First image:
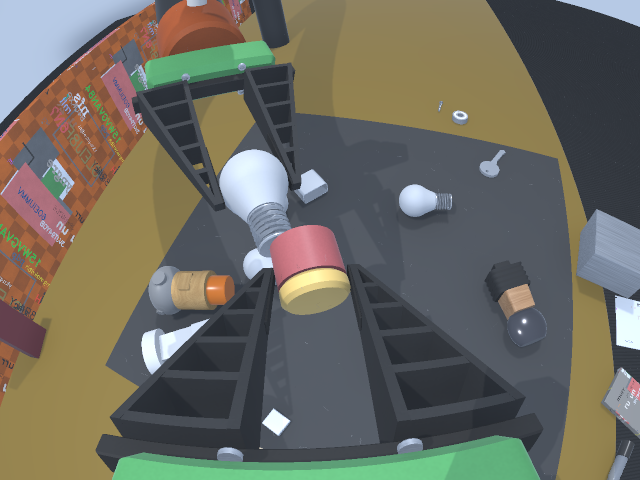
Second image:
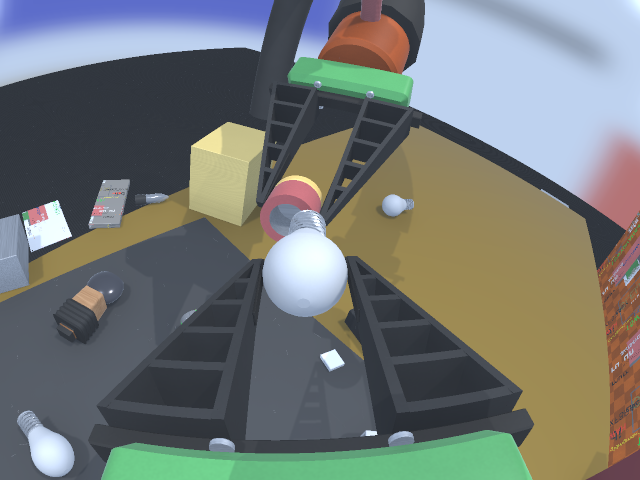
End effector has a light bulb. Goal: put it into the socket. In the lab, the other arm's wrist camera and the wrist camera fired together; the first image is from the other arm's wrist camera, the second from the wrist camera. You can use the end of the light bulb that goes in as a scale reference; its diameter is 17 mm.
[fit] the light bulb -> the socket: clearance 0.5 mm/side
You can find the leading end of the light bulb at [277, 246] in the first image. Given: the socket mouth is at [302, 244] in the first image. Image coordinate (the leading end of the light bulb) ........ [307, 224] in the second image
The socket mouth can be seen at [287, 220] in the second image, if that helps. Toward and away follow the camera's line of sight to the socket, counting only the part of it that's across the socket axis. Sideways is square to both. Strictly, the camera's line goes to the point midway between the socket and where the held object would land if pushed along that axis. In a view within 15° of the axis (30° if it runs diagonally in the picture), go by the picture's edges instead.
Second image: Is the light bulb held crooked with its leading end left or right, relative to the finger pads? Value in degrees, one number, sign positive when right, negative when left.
3
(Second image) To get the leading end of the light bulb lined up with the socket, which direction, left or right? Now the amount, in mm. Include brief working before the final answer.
Leading end at [307, 224], socket at [287, 220]
Gap along the axis ≈ 1.2 mm
Pushed straight in, it lands at [308, 223]
Its miss has a component of 20.3 px right
Scale that way ≈ 2.11 px/mm
Offset = 20.3 / 2.11 = 9.6 mm
Answer: left, 9.6 mm
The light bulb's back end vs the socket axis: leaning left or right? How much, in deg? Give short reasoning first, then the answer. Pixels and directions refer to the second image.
Leading end at [307, 224]
50 mm back along its center line: [303, 297]
If it were straight, that would be at [284, 293]
The difference has a component of 19.6 px right
At about 2.83 px/mm, that's 19.6 / 2.83 = 6.9 mm
Its back end leans asin(6.9 / 50) = 8° that way, so its leading end points left
Answer: right, 8 degrees
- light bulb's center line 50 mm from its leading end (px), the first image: [246, 166]
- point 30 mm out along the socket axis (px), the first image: [288, 190]
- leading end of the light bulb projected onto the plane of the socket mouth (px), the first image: [278, 249]
